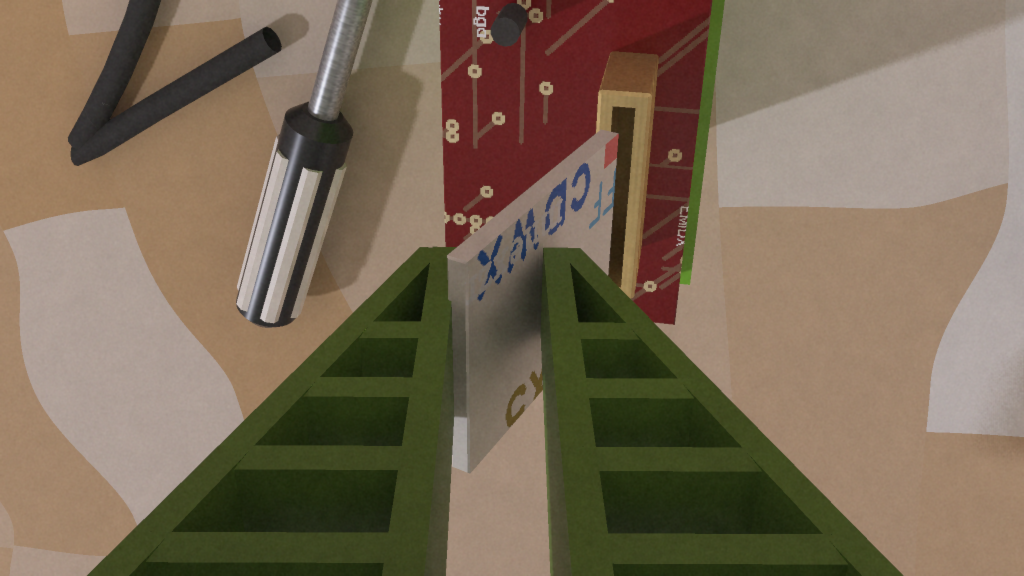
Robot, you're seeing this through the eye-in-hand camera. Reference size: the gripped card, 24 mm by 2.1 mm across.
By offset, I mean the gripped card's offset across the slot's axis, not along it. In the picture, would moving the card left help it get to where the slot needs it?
No
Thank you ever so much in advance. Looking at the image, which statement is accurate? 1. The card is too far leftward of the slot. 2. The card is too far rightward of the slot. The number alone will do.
1
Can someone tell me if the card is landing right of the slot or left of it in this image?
It's landing left of it.
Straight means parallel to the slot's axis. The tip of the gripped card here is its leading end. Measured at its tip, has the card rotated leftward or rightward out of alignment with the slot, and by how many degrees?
Rightward, 19°
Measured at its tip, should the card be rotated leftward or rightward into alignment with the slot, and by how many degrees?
Leftward, 19°
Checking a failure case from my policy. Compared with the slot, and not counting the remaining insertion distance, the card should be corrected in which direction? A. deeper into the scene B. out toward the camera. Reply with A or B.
A
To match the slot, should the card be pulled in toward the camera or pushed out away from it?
Pushed out
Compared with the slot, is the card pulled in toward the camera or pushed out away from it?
Pulled in
